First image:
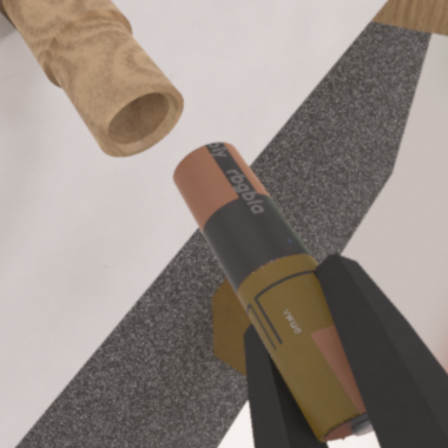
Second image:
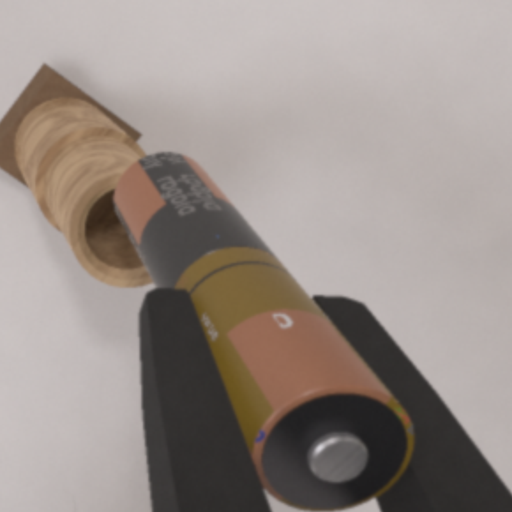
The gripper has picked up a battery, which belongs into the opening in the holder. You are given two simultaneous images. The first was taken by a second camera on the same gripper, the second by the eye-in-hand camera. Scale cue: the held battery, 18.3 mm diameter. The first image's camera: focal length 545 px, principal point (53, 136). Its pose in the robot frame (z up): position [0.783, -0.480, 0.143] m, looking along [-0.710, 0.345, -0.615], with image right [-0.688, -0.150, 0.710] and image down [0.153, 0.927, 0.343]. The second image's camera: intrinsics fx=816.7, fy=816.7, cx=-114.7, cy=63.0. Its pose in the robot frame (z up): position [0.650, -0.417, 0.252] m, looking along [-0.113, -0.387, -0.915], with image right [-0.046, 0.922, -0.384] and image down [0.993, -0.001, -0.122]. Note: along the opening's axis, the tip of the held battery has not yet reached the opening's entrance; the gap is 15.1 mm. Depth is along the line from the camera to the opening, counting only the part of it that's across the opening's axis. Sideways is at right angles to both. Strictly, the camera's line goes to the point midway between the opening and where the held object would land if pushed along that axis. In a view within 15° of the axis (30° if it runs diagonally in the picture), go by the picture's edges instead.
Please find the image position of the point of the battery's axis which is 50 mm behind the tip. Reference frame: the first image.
(317, 344)
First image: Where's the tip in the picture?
(204, 166)
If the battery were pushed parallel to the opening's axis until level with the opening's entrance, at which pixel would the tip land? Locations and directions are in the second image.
(138, 172)
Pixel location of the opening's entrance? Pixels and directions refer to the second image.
(130, 230)
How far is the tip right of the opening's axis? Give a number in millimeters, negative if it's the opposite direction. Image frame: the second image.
1
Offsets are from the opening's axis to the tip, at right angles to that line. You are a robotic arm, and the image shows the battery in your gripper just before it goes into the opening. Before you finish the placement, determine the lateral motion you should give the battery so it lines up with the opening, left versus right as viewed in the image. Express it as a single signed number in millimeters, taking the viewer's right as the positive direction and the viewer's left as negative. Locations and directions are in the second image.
-1 mm
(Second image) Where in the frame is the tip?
(161, 195)
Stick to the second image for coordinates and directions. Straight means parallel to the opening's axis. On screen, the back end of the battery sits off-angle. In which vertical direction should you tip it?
Up
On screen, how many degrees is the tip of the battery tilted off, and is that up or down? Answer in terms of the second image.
9°, up
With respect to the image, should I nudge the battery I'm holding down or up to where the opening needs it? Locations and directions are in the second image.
down
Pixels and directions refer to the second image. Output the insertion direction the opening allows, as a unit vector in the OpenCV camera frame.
[0.02, -0.16, 0.99]
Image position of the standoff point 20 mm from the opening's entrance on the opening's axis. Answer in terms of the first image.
(182, 178)
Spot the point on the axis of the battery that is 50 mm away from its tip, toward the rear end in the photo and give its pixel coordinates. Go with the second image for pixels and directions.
(277, 367)
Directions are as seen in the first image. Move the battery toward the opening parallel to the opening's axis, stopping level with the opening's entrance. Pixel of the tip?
(174, 127)
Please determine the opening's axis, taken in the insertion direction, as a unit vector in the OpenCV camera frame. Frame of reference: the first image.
[-0.39, -0.69, 0.61]
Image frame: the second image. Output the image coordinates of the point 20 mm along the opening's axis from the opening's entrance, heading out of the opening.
(160, 269)
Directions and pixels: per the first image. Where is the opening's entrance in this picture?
(141, 123)
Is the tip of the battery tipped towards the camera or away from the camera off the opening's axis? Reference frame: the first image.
Away
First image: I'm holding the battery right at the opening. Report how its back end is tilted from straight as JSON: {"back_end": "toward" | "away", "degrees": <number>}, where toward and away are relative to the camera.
{"back_end": "toward", "degrees": 7}
